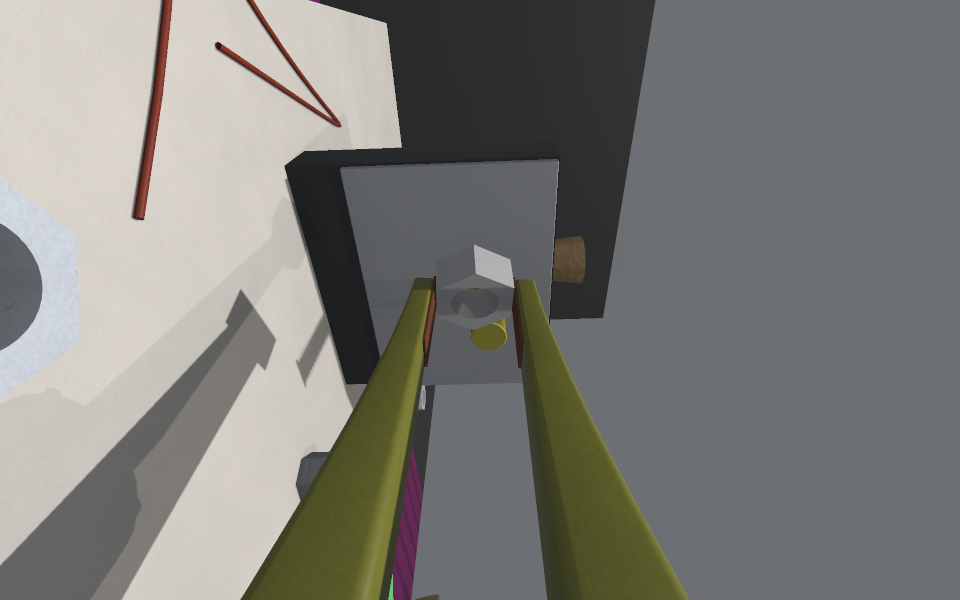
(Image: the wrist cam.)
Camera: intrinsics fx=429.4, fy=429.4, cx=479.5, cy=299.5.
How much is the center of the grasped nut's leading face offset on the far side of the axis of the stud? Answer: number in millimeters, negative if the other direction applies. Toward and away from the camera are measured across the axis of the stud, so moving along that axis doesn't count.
-37.7

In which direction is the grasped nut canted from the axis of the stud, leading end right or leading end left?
left

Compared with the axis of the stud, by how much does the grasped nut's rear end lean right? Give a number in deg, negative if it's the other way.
3

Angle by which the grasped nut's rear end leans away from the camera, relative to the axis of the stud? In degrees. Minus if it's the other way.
17

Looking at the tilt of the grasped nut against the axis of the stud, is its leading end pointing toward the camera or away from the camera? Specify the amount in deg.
17° toward

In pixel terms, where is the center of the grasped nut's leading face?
[473, 274]

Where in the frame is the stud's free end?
[489, 337]

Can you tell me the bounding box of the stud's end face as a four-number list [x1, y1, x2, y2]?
[472, 323, 505, 350]

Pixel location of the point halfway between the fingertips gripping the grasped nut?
[474, 289]

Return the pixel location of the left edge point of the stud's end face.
[472, 337]

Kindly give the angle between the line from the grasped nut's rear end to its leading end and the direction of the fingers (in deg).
17

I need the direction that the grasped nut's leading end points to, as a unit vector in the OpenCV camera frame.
[-0.06, -0.77, 0.64]

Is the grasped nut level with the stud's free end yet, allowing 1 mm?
no

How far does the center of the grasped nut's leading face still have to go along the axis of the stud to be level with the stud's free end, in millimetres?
11.6 mm

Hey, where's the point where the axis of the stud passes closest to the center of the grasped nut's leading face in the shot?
[489, 355]

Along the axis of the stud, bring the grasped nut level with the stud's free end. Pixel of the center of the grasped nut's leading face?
[473, 259]
